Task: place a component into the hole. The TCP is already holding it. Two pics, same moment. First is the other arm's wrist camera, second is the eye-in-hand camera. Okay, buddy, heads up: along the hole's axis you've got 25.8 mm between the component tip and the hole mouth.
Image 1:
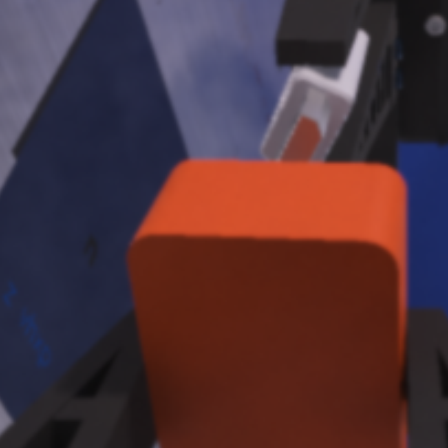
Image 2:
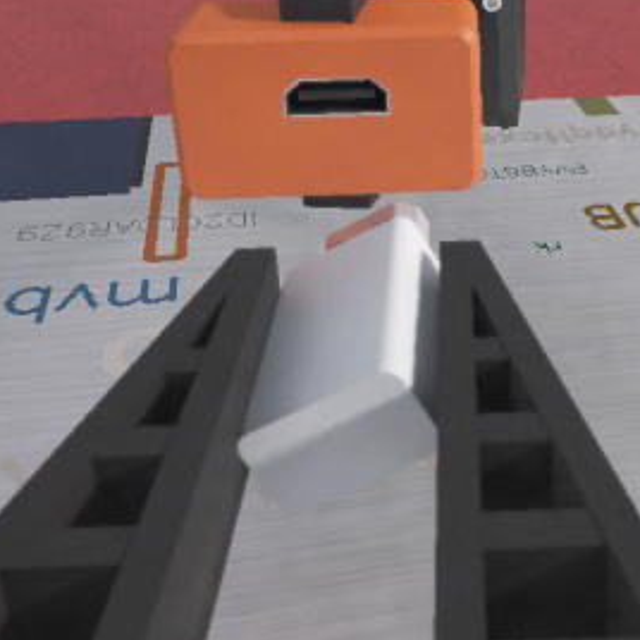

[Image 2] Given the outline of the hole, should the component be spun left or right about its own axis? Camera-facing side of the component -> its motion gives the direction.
Right

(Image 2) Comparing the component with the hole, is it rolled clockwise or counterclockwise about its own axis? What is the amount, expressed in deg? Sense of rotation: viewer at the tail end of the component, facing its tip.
27° counterclockwise

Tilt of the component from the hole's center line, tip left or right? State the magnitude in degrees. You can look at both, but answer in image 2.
0°
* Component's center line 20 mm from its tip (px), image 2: [356, 333]
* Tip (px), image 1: [296, 157]
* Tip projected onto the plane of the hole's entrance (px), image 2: [383, 140]
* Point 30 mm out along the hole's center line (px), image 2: [308, 198]
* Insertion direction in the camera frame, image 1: [-0.07, 0.45, -0.89]
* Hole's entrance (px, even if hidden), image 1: [324, 307]
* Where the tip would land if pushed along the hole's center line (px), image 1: [261, 261]
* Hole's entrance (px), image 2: [336, 97]
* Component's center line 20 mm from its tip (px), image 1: [315, 98]
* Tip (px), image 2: [370, 231]

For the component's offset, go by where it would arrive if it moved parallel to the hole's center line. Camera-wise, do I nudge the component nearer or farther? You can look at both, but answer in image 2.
nearer
